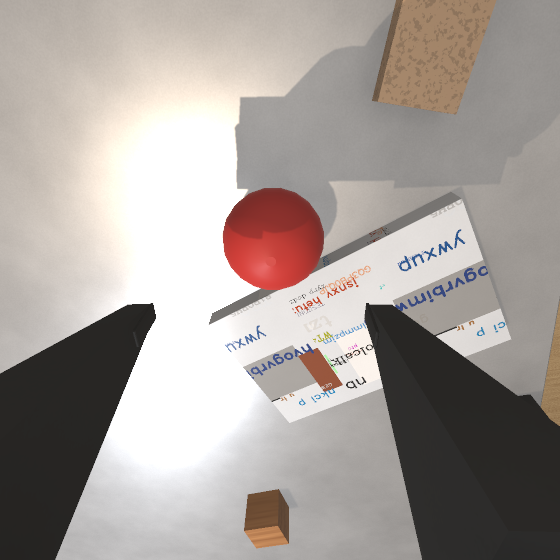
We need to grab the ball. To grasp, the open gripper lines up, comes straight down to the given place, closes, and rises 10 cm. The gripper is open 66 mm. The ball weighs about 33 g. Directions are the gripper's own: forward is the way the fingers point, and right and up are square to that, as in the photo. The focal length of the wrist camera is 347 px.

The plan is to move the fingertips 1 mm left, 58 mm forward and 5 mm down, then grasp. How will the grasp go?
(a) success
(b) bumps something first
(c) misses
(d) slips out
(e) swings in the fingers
a

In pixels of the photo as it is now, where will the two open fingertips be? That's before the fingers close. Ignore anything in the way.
(196, 251) and (337, 250)

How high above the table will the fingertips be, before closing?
27 mm

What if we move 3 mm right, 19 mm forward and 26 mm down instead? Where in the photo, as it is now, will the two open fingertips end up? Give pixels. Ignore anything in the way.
(191, 338) and (356, 338)

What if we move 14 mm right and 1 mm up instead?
(199, 307) and (412, 308)
